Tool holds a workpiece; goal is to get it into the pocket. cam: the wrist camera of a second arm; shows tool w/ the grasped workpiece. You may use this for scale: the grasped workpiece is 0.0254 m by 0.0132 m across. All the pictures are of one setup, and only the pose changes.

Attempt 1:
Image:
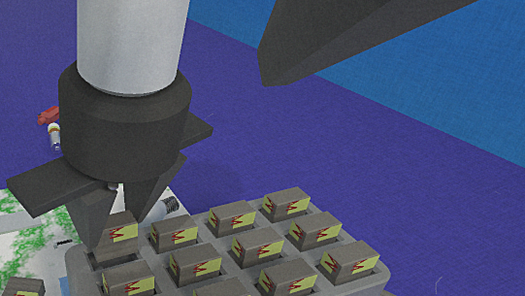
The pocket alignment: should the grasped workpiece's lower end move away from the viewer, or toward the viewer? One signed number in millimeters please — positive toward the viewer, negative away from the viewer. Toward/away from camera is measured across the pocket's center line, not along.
0
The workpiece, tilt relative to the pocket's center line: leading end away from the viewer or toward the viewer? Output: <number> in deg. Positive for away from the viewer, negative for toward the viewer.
0.0
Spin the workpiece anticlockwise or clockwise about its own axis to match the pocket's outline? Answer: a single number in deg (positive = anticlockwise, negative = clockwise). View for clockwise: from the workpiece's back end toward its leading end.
0.0
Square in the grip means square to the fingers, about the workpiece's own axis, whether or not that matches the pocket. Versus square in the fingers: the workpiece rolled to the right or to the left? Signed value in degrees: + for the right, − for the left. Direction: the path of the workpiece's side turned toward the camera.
-18.8
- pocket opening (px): x=112, y=254

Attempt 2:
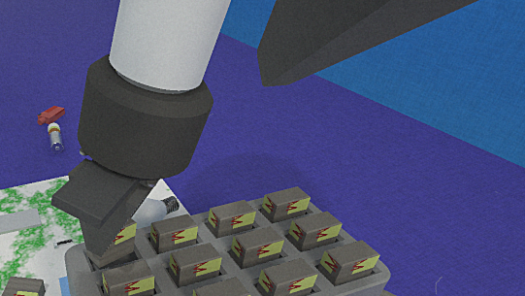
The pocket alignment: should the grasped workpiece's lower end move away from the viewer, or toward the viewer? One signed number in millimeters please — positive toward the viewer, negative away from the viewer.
-2
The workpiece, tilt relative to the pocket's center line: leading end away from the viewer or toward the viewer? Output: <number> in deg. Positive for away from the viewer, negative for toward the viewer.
-1.4
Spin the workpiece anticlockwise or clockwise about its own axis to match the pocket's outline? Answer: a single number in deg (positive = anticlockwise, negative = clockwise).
-18.3
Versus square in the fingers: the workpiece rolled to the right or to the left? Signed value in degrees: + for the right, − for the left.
-26.7
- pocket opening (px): x=112, y=254

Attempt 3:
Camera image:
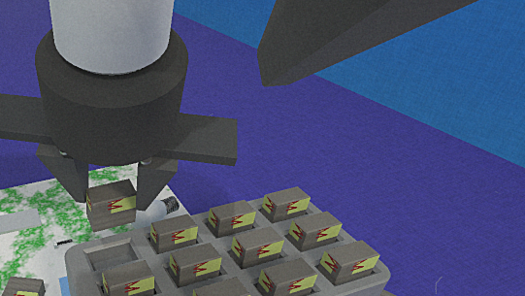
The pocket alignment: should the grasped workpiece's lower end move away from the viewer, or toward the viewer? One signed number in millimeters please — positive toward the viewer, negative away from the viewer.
5
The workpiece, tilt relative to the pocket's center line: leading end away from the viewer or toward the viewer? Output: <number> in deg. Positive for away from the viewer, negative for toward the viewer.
10.2
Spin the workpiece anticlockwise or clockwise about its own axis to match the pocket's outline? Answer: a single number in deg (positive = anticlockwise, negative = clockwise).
-0.5
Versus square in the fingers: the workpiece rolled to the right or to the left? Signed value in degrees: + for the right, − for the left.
28.0
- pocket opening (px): x=112, y=254

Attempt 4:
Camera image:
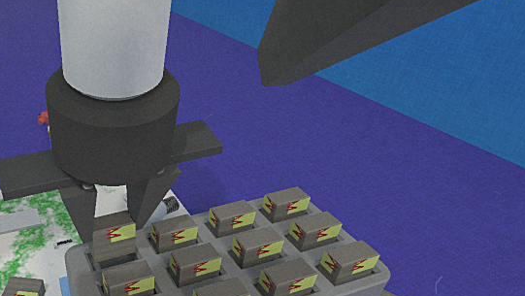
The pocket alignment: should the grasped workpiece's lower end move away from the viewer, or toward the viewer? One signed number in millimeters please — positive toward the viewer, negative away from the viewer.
0
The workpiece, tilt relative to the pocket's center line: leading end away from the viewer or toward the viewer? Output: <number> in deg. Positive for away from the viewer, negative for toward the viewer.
0.0
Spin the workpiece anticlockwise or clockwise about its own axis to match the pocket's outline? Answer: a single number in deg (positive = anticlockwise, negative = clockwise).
0.0
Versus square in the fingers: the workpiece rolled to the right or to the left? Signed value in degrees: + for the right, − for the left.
0.0
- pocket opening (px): x=112, y=254

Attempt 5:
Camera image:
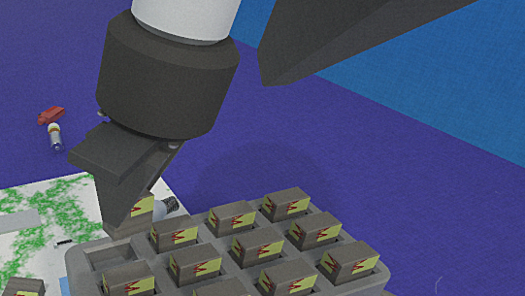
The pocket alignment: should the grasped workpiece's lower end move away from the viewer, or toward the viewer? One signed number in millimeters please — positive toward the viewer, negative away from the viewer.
0
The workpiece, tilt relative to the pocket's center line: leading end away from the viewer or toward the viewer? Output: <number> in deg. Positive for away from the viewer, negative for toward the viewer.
-5.5
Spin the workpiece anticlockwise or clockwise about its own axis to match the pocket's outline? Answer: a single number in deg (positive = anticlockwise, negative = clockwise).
-12.0
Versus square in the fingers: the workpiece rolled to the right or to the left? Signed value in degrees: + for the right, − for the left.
-31.1
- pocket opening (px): x=112, y=254

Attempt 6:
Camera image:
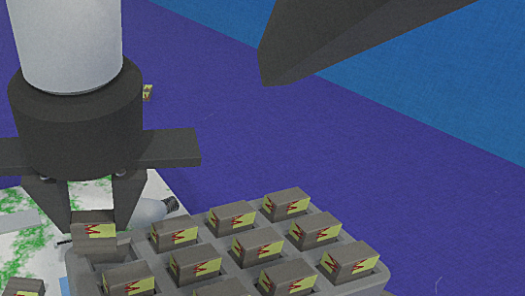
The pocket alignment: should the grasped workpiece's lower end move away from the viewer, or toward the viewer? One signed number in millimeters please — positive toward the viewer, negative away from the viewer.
1
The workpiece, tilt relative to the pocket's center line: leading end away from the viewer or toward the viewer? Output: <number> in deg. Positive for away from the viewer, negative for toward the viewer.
0.0
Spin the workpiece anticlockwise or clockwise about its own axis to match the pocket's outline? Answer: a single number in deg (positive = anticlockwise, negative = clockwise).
18.2
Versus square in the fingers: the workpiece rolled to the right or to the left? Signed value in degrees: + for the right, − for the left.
0.0
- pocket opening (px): x=112, y=254

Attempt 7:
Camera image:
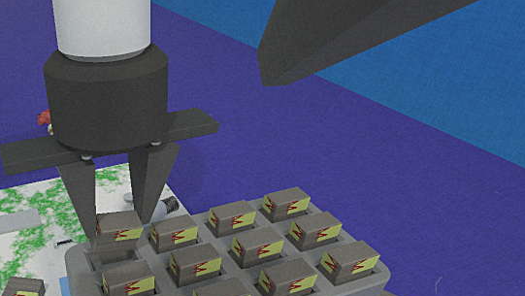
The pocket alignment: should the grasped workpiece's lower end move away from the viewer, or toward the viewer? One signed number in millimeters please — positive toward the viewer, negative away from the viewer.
3
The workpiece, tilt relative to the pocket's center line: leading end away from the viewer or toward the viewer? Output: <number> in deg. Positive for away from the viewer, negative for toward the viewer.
13.0
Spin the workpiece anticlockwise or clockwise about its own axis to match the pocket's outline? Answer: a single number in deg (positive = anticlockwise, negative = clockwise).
0.0
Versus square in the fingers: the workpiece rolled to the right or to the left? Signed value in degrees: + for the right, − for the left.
-1.5
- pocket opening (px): x=112, y=254

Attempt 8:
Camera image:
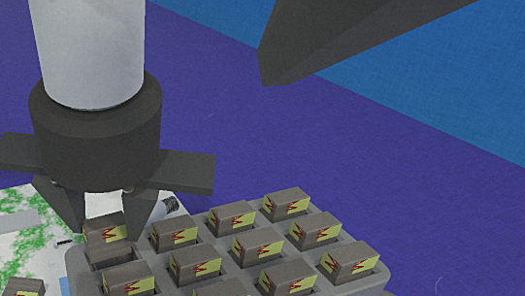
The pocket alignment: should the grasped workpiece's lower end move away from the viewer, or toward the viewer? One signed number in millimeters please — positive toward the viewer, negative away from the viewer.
1
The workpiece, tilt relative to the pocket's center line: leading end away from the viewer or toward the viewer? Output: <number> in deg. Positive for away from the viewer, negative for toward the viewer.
-2.1
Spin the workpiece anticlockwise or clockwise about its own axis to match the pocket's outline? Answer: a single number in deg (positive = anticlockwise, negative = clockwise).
-0.6
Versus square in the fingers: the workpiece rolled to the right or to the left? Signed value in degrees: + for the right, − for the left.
31.6
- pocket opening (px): x=112, y=254
